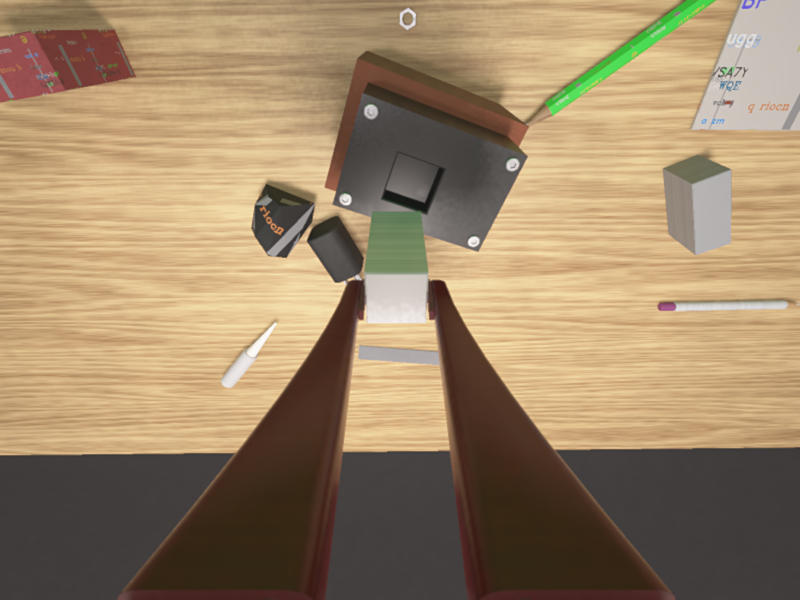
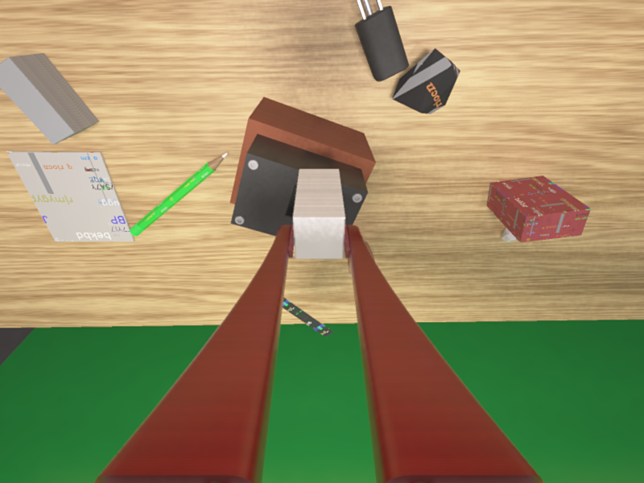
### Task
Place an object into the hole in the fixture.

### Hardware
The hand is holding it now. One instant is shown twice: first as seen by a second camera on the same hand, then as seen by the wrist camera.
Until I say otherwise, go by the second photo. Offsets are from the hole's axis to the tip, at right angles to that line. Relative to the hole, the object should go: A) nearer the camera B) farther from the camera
B
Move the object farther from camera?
Yes
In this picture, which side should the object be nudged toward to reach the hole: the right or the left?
It should be nudged toward the left.
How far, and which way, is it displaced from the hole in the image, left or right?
7.1 mm right
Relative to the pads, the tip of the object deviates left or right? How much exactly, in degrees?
0°
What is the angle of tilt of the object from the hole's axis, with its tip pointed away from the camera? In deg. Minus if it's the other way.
0
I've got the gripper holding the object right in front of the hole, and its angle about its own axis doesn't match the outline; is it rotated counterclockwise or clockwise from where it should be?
It's rotated 19° counterclockwise from where it should be.
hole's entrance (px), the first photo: (412, 184)
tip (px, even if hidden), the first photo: (396, 233)
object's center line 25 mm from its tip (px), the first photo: (396, 258)
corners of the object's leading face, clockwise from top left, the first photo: (373, 212), (419, 212), (418, 253), (374, 253)
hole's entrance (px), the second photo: (307, 206)
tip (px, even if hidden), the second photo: (319, 186)
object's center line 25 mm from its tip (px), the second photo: (319, 206)
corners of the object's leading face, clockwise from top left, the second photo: (300, 169), (337, 169), (336, 202), (301, 202)
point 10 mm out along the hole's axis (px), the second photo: (306, 214)
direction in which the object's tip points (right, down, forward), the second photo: [0.00, -0.56, 0.83]
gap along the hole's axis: 12.1 mm
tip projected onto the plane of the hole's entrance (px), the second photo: (319, 178)
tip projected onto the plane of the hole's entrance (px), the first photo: (396, 223)
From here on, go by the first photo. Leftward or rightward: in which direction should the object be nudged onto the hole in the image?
Rightward
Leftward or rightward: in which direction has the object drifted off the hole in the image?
Leftward
